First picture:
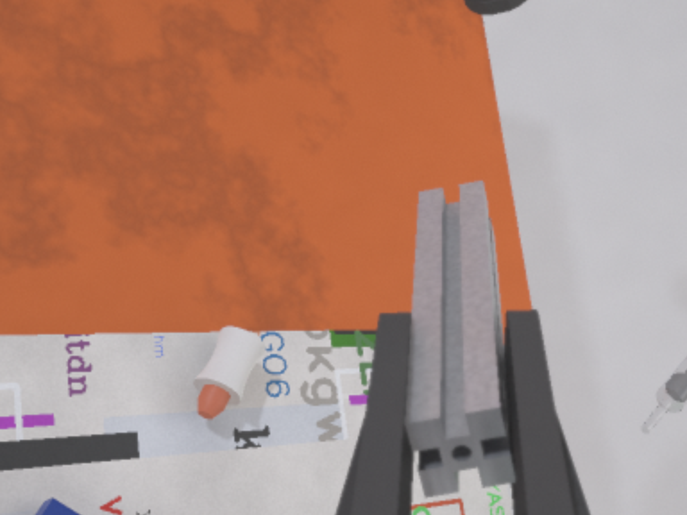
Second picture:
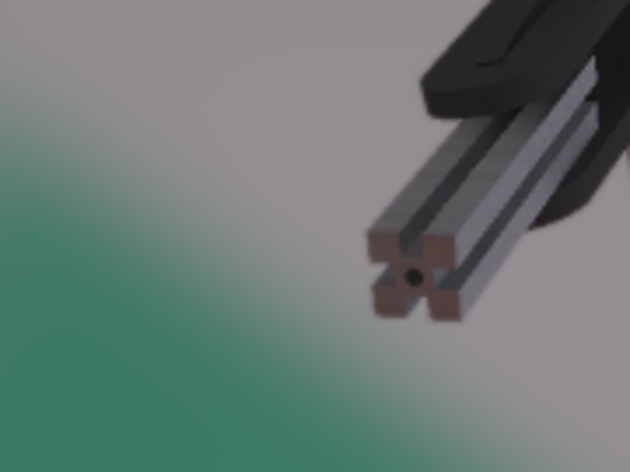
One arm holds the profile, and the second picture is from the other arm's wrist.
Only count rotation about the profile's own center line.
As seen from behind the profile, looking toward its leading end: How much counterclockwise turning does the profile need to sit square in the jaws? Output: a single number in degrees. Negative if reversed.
-10.3
